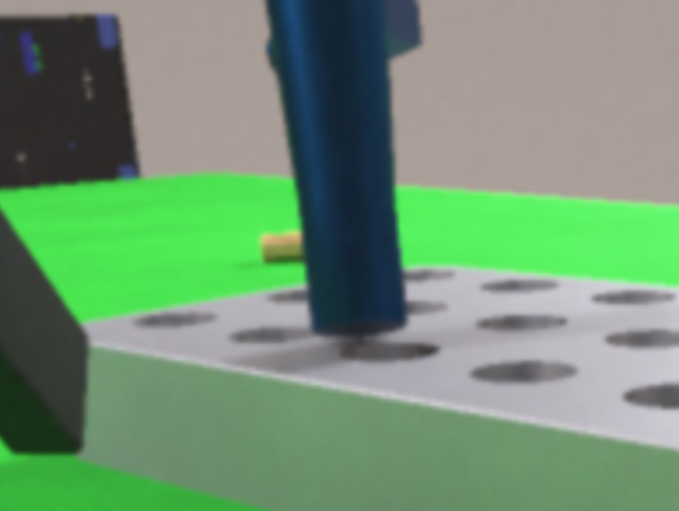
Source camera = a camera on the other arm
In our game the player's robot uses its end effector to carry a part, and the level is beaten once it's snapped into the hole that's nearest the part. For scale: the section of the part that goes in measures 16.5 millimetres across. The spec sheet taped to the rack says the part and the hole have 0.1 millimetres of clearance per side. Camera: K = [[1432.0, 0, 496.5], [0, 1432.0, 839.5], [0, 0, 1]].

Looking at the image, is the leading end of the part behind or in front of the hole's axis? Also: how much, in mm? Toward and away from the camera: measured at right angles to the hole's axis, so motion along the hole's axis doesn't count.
Can't tell exactly from this view: probably between 1.0 mm in front and 12.0 mm behind. A closer look or another angle would help.
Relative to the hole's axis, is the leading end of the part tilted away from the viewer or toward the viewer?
Toward
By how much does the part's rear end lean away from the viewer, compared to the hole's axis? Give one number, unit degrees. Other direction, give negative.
18
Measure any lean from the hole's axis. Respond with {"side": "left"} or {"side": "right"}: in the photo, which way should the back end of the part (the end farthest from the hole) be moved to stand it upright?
{"side": "right"}
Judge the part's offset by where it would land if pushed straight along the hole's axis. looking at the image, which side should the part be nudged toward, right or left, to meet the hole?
right
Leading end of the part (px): (360, 329)
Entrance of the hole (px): (389, 351)
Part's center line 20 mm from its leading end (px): (347, 202)
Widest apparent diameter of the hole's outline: 101 px
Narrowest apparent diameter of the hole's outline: 19 px
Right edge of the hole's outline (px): (440, 349)
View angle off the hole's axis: 80°
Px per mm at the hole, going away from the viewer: 1.1
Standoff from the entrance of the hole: 2.6 mm
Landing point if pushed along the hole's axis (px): (361, 345)
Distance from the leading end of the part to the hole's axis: 8.1 mm
